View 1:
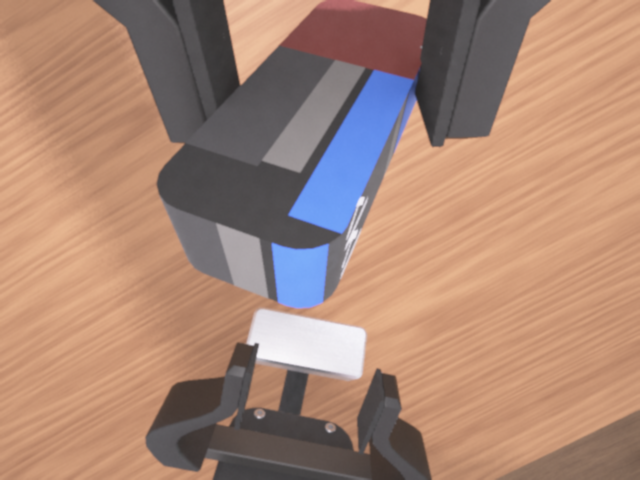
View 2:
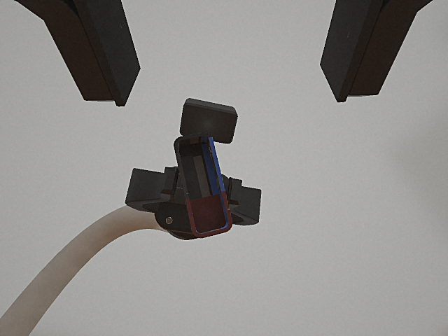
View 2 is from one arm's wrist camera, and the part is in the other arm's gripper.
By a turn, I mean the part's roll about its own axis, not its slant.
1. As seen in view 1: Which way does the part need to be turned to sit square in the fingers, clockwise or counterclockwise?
Counterclockwise

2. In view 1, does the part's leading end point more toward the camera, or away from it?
Away

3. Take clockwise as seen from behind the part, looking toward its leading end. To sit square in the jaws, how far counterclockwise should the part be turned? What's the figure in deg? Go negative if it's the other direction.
22

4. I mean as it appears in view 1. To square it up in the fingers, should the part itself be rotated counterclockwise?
Yes

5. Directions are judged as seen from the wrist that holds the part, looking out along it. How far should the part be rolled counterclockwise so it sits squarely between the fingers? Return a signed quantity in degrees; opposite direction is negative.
22
